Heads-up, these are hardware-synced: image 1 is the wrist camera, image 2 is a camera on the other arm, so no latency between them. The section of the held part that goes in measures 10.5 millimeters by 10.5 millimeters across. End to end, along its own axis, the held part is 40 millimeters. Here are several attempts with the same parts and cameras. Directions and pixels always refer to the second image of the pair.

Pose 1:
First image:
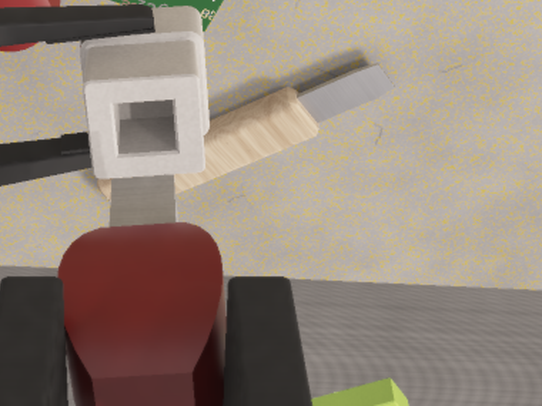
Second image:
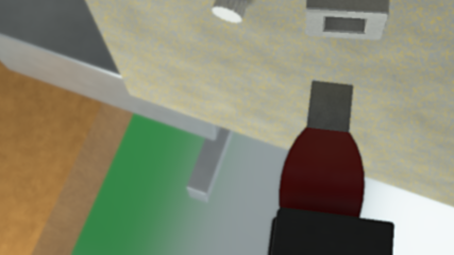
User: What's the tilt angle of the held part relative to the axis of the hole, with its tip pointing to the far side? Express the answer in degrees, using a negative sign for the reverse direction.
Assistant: 0
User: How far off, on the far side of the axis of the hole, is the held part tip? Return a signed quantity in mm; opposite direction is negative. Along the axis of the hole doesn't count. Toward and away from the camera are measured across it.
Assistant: -0.1
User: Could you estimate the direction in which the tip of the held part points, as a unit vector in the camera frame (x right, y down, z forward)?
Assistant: [0.11, -0.91, 0.41]

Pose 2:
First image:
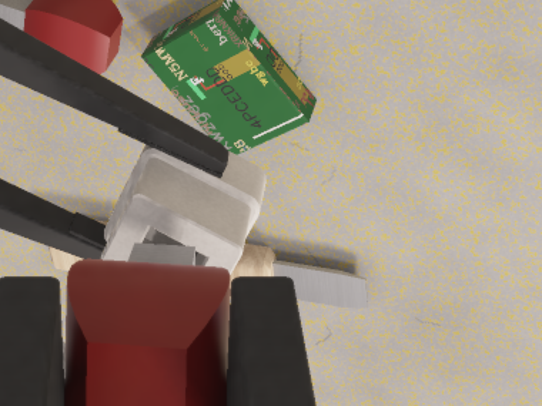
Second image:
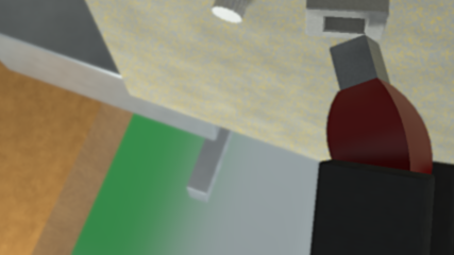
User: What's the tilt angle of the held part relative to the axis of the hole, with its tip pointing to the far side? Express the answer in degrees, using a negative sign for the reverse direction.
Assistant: 0
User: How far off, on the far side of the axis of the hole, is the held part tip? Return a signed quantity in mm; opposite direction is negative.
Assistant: 0.1
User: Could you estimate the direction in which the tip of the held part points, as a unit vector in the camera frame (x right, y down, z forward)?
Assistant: [-0.23, -0.88, 0.41]

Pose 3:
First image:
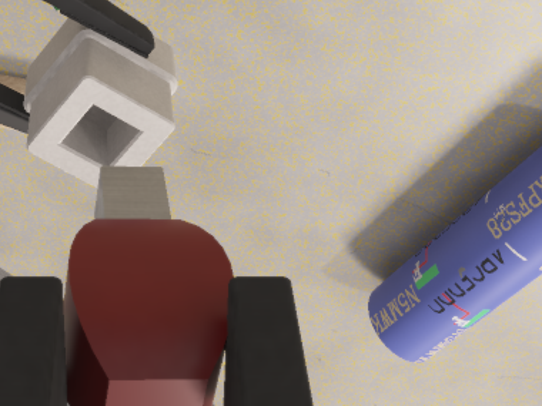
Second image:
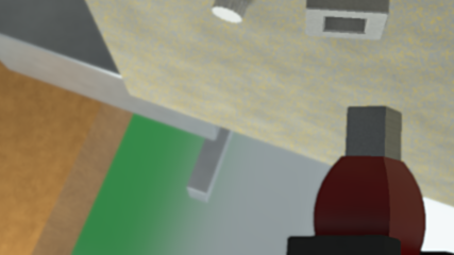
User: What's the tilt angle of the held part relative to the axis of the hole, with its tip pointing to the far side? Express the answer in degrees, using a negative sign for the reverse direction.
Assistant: -4
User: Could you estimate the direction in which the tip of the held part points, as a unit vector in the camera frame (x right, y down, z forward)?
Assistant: [0.06, -0.94, 0.34]

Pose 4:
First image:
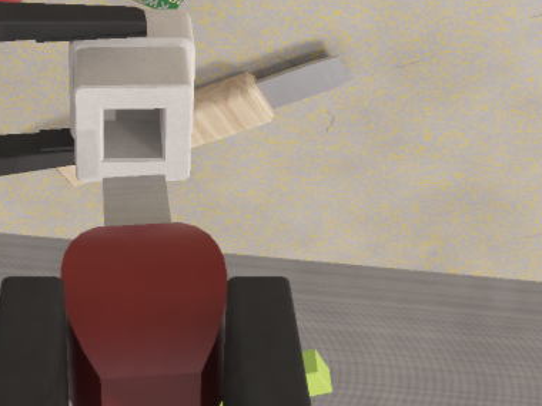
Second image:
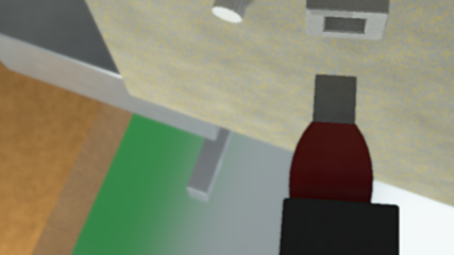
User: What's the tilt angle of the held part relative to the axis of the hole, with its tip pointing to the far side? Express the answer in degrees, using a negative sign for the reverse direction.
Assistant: -2
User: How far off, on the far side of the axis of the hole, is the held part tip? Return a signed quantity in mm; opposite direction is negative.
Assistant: -0.1
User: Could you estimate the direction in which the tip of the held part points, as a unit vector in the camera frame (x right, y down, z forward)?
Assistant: [0.06, -0.93, 0.37]
